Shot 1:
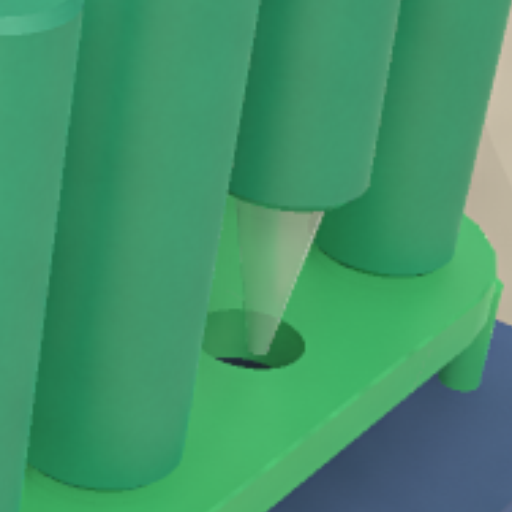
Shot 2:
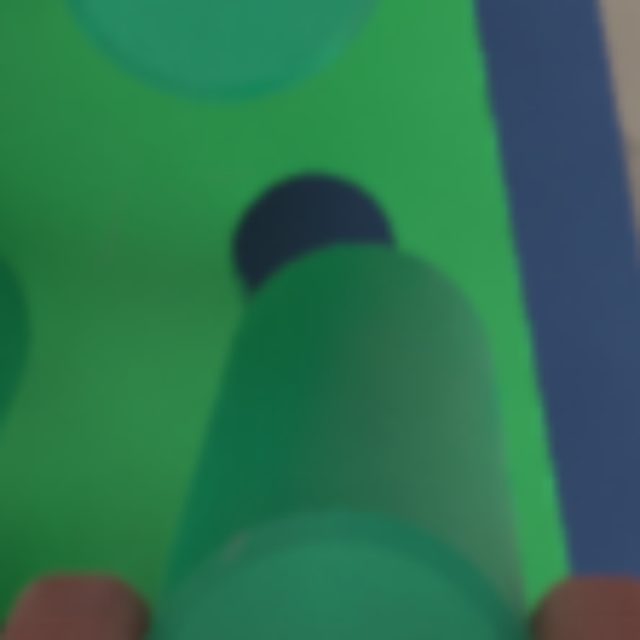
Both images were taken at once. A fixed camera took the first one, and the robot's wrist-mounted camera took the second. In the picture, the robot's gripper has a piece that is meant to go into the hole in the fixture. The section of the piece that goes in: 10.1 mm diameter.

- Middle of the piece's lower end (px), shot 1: [257, 349]
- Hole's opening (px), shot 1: [248, 338]
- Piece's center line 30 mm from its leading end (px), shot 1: [298, 80]
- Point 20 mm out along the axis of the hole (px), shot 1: [279, 169]
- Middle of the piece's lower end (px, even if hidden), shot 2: [365, 306]
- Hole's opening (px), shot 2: [313, 256]
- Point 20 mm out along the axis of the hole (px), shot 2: [316, 325]
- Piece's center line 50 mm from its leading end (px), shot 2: [349, 523]
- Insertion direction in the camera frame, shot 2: [-0.08, -0.01, 1.00]
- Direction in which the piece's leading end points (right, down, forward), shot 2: [-0.03, 0.00, 1.00]
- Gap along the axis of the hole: 1.7 mm
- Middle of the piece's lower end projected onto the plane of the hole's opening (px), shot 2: [365, 300]
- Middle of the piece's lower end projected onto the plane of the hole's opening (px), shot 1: [254, 363]
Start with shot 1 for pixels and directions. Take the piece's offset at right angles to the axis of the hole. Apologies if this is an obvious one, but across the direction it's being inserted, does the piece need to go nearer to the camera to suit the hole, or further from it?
further
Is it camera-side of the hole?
Yes.
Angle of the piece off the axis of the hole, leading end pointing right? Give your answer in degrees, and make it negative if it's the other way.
2
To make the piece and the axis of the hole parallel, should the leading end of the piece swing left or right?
Left
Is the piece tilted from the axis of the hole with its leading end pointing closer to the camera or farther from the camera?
Closer
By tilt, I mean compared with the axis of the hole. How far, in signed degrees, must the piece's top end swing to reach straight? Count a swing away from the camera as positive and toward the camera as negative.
-2°
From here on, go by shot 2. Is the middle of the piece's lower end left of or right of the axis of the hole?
Right
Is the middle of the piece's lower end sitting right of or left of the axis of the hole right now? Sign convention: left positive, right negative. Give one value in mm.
-3.6
